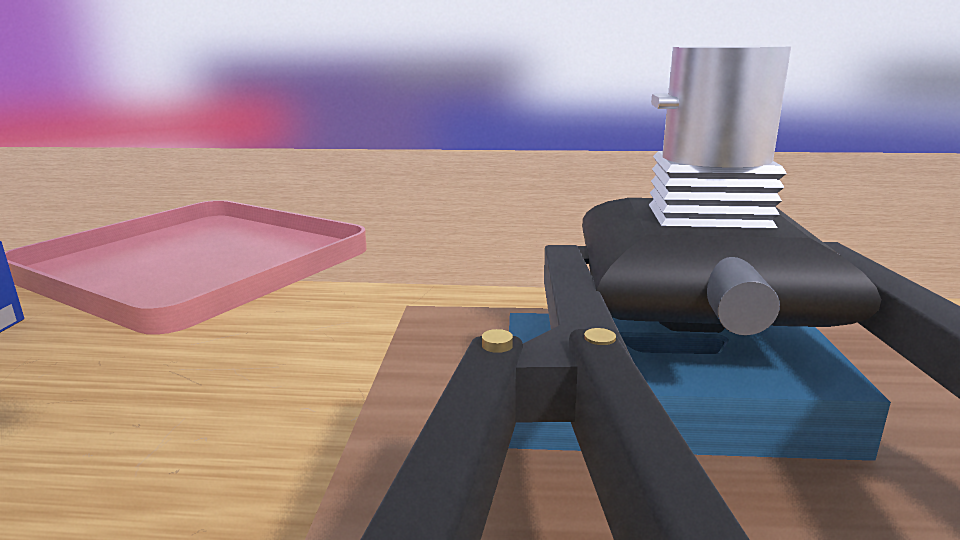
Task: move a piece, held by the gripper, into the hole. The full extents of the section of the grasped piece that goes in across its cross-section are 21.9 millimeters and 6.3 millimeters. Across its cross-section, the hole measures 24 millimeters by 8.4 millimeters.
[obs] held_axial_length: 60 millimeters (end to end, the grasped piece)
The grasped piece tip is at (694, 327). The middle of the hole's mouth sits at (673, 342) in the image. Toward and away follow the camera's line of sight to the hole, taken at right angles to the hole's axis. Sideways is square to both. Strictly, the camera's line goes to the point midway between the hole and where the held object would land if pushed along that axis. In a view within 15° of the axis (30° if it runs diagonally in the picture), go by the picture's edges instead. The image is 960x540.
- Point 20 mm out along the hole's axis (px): (683, 259)
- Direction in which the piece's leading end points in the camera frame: [0.01, 0.94, 0.35]
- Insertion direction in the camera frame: [0.01, 0.94, 0.35]
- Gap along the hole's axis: 2.6 mm
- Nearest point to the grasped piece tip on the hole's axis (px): (674, 332)
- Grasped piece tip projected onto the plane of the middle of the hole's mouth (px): (693, 338)

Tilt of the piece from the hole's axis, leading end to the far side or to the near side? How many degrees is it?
0 deg

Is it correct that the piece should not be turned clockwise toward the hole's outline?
Yes

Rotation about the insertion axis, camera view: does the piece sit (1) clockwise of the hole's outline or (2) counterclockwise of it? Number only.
1

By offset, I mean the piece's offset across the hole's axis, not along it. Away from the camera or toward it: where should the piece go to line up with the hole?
Toward it

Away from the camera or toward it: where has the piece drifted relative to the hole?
Away from it
